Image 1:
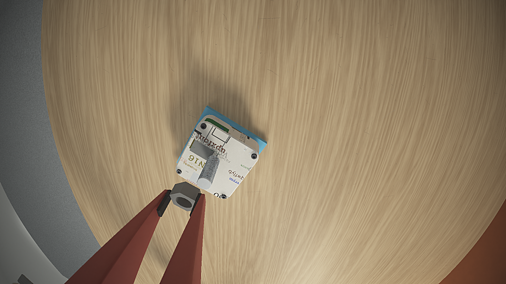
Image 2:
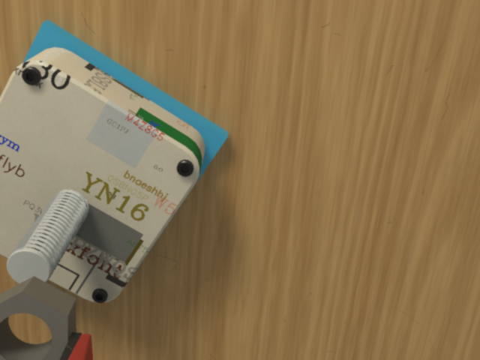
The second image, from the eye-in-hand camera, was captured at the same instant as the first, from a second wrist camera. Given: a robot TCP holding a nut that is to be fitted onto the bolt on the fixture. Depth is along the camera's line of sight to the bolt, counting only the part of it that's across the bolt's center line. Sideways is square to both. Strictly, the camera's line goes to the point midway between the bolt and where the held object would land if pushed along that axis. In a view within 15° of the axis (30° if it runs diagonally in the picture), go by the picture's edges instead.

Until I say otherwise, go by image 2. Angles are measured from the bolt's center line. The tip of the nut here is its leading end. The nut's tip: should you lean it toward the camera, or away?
toward
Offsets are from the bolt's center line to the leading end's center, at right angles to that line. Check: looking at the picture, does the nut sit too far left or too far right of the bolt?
Too far right
